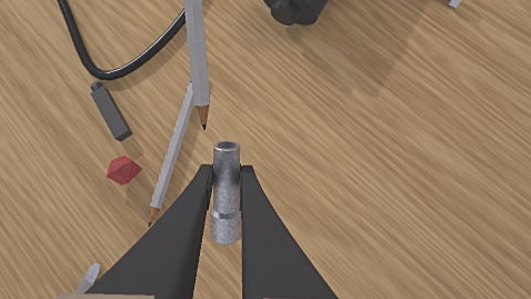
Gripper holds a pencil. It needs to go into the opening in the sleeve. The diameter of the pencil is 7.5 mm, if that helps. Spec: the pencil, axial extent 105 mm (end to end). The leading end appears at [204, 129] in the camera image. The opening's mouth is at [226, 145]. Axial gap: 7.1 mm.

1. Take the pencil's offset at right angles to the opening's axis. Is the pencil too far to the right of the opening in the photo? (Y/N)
N

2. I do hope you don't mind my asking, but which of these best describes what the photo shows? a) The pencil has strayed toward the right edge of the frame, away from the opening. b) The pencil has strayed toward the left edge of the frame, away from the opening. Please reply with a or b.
b

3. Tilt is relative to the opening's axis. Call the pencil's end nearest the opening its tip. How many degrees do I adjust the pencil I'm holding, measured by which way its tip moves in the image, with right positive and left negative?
-4°

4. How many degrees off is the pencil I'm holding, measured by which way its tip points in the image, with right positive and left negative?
4°

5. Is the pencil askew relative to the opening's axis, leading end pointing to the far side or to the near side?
Far side

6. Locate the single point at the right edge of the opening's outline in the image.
[235, 145]

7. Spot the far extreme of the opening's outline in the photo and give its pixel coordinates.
[226, 141]

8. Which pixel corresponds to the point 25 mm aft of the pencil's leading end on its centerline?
[199, 73]

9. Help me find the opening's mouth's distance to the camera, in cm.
17.1 cm

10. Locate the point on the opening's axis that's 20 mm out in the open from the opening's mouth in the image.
[227, 100]

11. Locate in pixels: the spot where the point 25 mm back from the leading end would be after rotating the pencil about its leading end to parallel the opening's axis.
[203, 71]

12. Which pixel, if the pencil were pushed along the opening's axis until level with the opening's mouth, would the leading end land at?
[204, 145]
